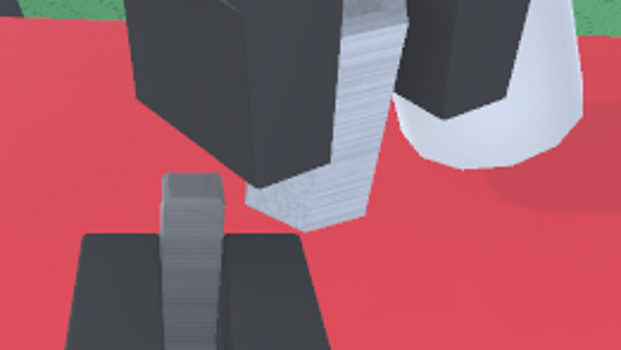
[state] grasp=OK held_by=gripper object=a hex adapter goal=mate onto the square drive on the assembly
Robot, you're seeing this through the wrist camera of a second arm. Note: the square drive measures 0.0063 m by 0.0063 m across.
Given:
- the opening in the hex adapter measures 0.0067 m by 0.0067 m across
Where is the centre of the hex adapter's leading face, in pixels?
(303, 190)
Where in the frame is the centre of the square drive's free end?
(193, 184)
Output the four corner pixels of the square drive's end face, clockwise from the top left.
(167, 171), (217, 172), (220, 198), (169, 197)
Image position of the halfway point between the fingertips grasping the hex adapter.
(319, 96)
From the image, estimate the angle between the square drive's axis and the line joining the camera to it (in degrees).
60
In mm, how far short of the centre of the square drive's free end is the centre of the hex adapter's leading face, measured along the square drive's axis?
1 mm
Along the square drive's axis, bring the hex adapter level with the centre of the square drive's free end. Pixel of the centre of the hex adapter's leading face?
(302, 202)
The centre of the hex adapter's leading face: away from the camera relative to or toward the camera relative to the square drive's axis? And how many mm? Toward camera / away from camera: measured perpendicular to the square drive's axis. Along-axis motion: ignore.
2 mm toward
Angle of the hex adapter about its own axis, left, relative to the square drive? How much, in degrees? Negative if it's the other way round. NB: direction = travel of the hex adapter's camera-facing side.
-25
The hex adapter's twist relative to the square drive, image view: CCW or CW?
CCW
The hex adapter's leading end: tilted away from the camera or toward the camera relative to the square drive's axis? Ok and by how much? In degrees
9 degrees away
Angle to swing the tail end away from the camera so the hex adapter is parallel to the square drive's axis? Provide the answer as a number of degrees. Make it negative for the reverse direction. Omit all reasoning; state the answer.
9
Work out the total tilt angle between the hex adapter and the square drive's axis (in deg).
9
